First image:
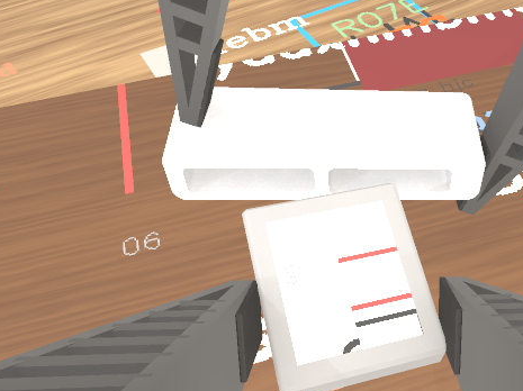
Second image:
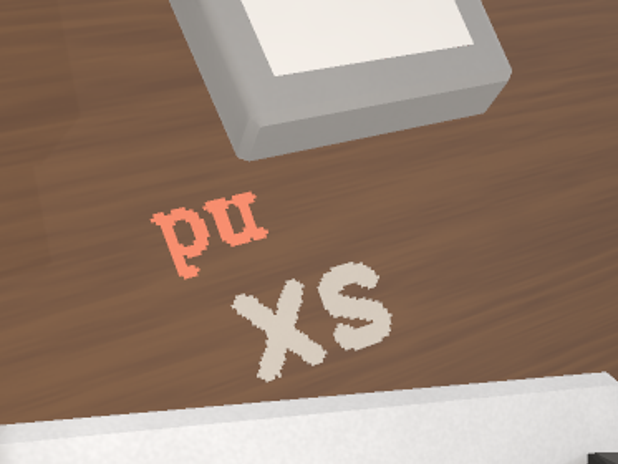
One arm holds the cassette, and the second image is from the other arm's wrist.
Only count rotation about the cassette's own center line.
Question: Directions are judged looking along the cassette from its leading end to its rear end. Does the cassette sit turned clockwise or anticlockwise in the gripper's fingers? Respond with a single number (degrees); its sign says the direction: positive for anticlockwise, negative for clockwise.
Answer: 2
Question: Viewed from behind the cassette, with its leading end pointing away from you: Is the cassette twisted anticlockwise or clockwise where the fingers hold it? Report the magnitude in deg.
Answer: 2 degrees clockwise
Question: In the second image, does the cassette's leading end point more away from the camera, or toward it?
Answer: toward
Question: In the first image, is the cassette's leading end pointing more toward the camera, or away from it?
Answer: away
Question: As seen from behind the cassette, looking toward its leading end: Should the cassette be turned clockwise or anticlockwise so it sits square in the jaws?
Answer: anticlockwise
